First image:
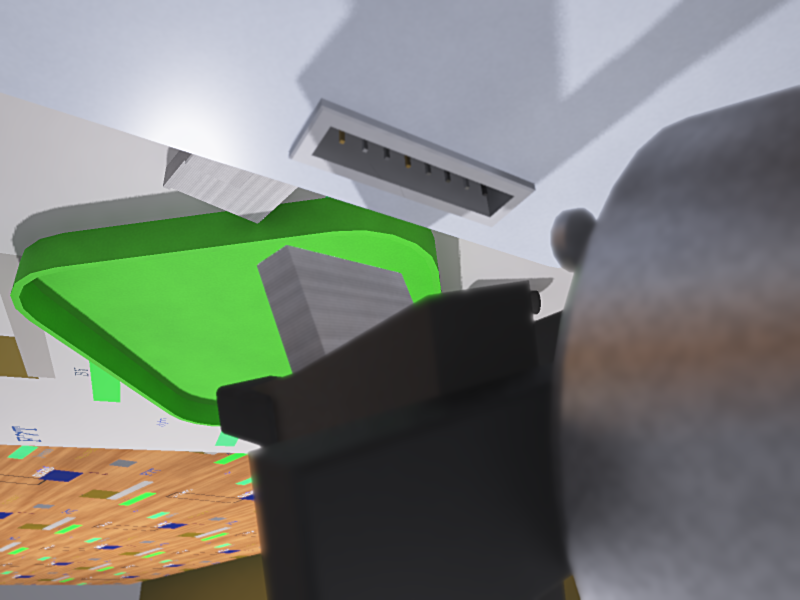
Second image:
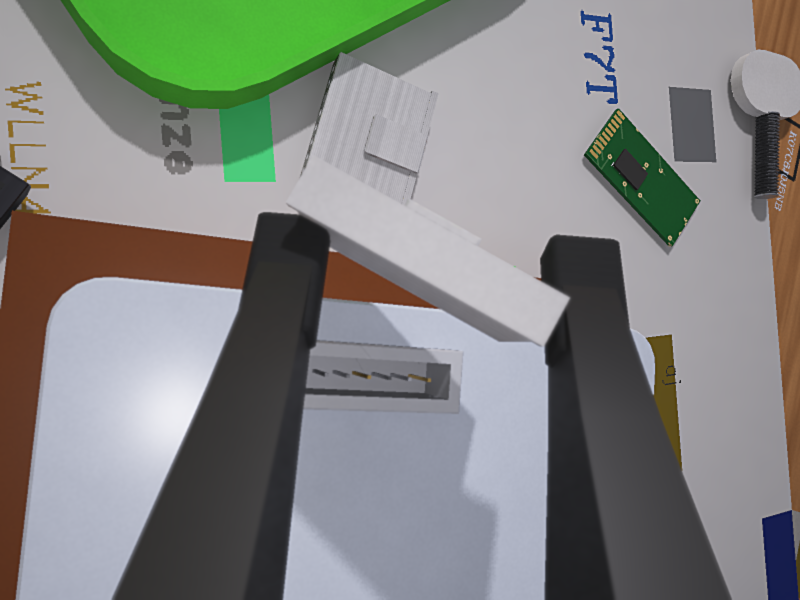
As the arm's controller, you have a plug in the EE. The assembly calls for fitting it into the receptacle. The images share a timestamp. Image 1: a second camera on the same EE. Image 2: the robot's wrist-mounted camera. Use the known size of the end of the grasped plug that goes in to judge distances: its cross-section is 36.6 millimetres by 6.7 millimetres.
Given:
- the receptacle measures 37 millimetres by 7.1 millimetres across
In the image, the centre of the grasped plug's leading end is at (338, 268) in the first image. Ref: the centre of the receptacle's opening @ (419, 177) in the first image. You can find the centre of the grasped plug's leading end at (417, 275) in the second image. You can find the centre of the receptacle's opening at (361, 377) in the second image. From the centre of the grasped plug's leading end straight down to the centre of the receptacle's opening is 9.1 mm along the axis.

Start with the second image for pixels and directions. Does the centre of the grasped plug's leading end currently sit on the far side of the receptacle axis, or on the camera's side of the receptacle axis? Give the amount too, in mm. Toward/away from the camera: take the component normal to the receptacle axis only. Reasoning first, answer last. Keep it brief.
The second image: leading end at (417, 275), receptacle at (361, 377)
The first image: leading end at (338, 268), receptacle at (419, 177)
Let g be the gap along the axis, d the offset away from the second image's camera, and s the offset downward in the second image
s ≈ -19.1 mm
In the second image it looks 4.3 mm out along the axis: 0.32 g + 0.91 d + 0.25 s = 4.3
In the first image it looks 14.6 mm out along the axis: 0.76 g - 0.37 d - 0.53 s = 14.6
Solving: g = 9.2 mm, d = 6.7 mm
Answer: 6.7 mm to the far side
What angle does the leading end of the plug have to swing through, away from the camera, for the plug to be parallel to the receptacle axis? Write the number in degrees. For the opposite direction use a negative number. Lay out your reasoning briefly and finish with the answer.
Leading end at (417, 275)
20 mm back along its center line: (423, 260)
If it were straight, that would be at (470, 266)
The difference has a component of 43.4 px towards the camera
At about 6.17 px/mm, that's 43.4 / 6.17 = 7.0 mm
Its back end leans asin(7.0 / 20) = 20° that way, so its leading end points away from the camera
Answer: -20
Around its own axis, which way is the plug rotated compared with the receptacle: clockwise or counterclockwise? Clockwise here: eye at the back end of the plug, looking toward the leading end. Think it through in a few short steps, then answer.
Across its leading end, its midline runs from (328, 225) to (507, 325)
Matched to the receptacle, that would run from (315, 267) to (519, 283)
So it's rolled about 25° clockwise
Answer: Clockwise
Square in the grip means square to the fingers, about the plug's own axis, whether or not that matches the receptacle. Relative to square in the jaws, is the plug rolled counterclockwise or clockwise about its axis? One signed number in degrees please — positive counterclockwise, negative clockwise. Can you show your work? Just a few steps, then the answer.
Across its leading end, its midline runs from (328, 225) to (507, 325)
Square in the fingers, that would run from (315, 267) to (519, 283)
So it's rolled about 25° clockwise
Answer: -25
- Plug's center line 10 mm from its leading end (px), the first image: (356, 317)
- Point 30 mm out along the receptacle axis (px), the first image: (436, 334)
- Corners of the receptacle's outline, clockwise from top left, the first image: (330, 126), (514, 196), (490, 217), (311, 155)
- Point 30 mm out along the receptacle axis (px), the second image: (425, 397)
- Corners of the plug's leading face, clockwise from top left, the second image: (338, 209), (516, 308), (498, 341), (319, 241)
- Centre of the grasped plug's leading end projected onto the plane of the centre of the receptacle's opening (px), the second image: (399, 278)
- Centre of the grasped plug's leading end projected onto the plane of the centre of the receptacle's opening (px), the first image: (337, 227)
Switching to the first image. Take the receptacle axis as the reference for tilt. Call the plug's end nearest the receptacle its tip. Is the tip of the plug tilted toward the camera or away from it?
toward
